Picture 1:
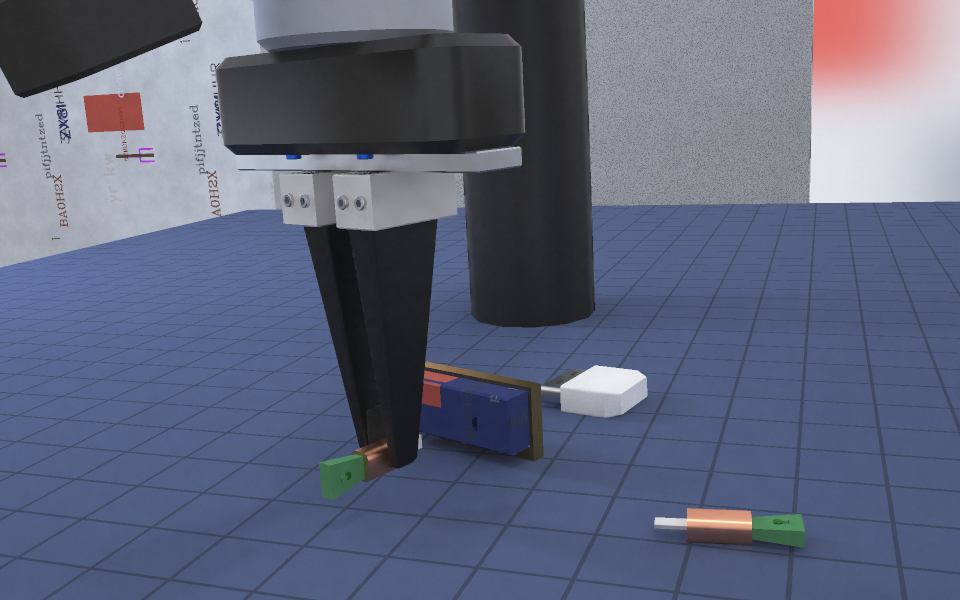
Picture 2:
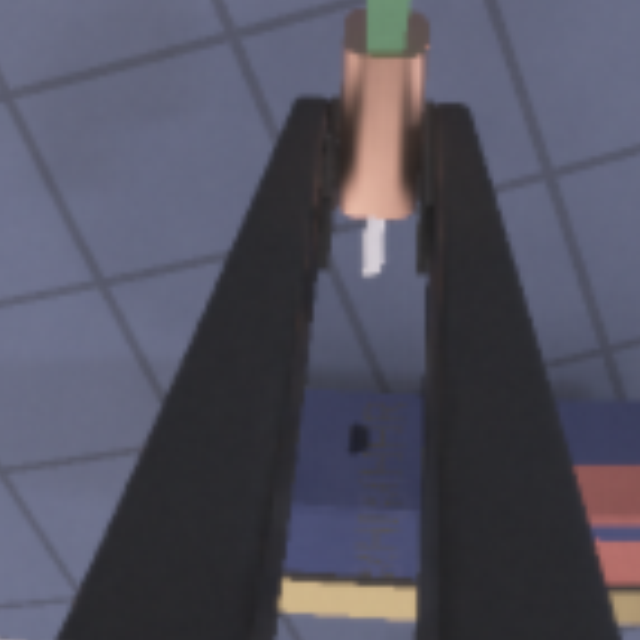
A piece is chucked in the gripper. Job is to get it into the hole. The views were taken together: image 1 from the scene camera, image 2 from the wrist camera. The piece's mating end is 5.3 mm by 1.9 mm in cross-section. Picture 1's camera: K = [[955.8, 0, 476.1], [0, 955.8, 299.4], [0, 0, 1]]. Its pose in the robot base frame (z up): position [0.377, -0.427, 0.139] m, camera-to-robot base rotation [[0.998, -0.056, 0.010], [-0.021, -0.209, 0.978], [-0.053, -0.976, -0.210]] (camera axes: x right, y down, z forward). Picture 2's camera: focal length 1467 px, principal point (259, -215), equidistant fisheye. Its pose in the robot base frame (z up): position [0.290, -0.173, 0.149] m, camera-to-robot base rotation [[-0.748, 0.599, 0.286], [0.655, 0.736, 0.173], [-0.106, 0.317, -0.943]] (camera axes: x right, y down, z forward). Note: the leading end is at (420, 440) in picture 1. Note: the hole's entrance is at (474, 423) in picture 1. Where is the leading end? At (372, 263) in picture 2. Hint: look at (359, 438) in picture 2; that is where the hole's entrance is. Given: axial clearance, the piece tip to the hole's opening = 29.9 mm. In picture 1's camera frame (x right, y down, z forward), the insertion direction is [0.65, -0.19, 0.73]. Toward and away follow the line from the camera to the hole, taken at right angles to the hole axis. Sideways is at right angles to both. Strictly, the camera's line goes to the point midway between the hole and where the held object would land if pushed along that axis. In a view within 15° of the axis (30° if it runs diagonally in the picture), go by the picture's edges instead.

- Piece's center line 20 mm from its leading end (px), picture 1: (380, 457)
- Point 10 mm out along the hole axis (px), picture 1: (457, 431)
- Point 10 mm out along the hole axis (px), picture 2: (363, 379)
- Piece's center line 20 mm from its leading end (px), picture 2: (382, 110)
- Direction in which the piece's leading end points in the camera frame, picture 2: [-0.01, 0.95, 0.32]
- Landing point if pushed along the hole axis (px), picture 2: (359, 453)
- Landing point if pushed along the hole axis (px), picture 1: (473, 417)
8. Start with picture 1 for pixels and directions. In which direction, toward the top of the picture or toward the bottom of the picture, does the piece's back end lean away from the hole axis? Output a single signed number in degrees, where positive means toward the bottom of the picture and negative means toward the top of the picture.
0.0
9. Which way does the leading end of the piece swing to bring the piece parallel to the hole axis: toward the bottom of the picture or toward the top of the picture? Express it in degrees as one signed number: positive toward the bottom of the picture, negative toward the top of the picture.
0.0
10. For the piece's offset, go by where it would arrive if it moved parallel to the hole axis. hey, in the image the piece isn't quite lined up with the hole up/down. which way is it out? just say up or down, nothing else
up
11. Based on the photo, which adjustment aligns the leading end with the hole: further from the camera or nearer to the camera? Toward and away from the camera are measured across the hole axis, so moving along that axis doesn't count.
Further
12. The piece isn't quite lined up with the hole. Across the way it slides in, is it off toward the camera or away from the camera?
toward
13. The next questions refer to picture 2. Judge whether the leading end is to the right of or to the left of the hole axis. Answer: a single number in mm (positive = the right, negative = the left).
0
